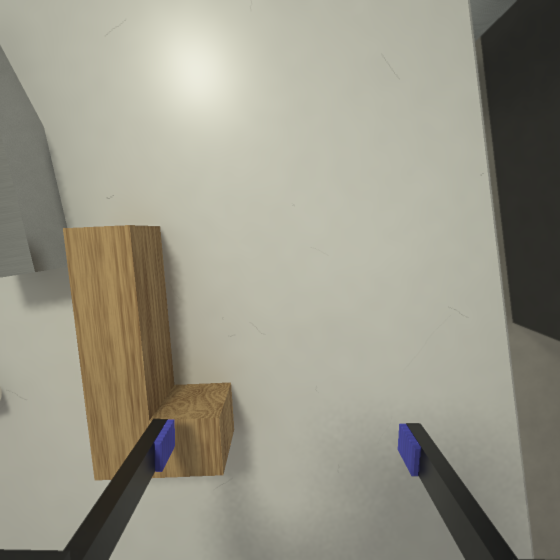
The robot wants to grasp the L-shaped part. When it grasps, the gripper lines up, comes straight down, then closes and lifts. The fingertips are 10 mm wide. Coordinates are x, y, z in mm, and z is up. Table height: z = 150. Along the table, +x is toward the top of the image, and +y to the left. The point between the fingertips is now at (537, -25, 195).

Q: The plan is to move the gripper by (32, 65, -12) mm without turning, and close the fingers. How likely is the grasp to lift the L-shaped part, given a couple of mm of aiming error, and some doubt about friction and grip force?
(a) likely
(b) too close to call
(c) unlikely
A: b

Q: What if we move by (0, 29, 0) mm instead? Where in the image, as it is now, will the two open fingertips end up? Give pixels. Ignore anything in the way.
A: (93, 432) and (315, 436)

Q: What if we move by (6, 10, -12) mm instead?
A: (157, 400) and (362, 403)
